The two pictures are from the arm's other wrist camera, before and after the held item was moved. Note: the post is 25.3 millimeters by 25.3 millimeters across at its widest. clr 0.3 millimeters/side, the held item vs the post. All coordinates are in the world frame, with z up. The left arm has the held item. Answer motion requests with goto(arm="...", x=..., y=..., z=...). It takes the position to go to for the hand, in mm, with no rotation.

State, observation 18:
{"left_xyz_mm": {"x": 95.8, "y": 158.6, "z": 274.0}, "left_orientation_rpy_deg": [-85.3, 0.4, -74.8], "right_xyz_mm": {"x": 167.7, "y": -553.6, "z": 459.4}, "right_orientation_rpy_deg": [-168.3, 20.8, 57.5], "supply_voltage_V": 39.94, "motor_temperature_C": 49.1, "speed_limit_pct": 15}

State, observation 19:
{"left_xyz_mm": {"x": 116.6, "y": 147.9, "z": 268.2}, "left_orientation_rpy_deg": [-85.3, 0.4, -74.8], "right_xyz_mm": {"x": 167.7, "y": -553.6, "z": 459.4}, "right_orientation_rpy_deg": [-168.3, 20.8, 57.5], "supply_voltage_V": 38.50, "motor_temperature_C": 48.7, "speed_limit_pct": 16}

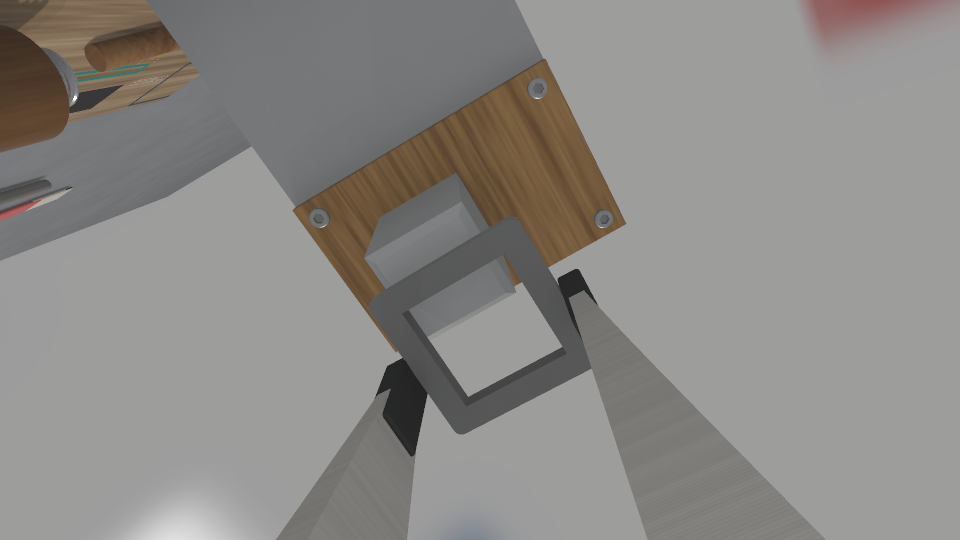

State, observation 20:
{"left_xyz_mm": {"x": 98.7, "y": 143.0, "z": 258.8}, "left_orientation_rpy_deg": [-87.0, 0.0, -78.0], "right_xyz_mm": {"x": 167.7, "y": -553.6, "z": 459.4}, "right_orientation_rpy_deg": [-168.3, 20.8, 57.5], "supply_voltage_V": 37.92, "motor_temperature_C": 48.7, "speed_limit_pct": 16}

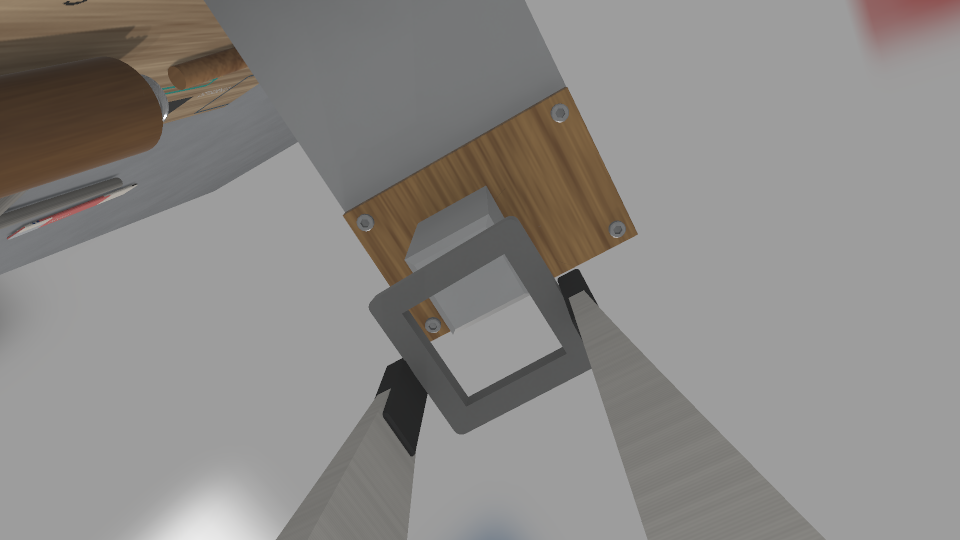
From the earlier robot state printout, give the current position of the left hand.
{"x": 98.7, "y": 143.0, "z": 258.8}
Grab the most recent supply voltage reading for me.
37.92 V
